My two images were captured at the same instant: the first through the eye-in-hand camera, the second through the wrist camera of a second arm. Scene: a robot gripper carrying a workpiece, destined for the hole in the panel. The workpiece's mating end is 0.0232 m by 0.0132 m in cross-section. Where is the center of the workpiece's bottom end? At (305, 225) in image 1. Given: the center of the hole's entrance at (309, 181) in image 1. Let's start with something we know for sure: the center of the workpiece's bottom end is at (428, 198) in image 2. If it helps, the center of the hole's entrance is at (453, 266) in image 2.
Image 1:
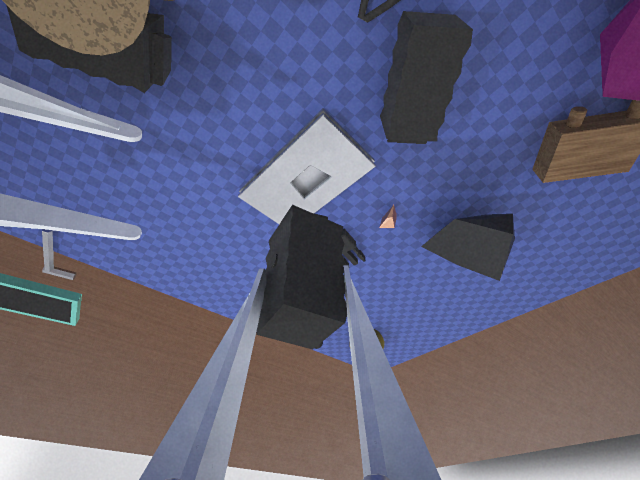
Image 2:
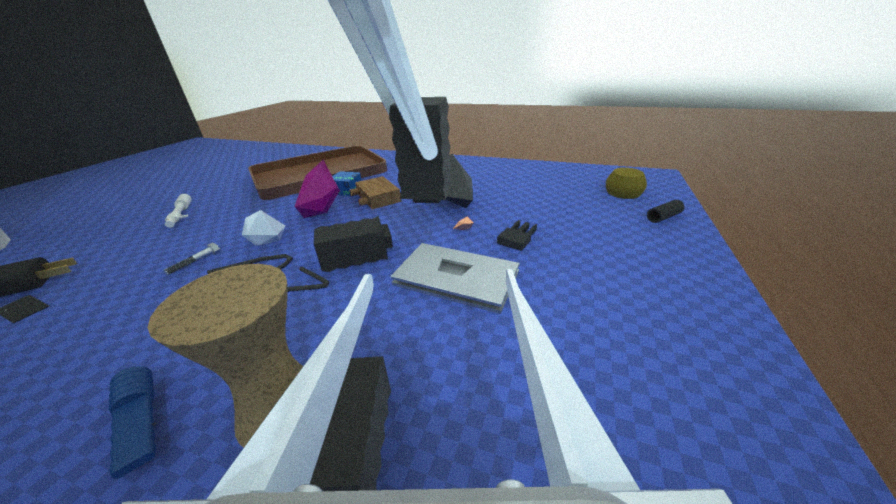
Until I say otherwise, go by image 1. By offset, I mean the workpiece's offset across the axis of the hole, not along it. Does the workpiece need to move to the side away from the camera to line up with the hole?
Yes
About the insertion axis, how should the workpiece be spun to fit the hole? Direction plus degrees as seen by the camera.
CW 15.5°
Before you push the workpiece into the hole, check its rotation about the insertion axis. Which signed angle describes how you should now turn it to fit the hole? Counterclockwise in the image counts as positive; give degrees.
-15.5°
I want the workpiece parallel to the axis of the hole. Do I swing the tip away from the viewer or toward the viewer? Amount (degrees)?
Toward, 0.2°
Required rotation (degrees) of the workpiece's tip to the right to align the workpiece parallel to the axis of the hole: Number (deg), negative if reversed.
-0.6
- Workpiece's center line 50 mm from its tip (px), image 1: (300, 308)
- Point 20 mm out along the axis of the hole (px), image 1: (308, 200)
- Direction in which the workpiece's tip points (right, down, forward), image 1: [0.01, -0.72, 0.70]
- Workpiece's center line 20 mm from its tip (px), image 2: (425, 169)
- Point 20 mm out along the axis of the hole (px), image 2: (452, 244)
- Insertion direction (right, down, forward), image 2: [0.04, 0.85, 0.53]
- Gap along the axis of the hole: 59.8 mm
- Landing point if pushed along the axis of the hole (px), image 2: (434, 272)
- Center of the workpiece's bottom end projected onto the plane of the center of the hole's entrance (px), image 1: (308, 161)
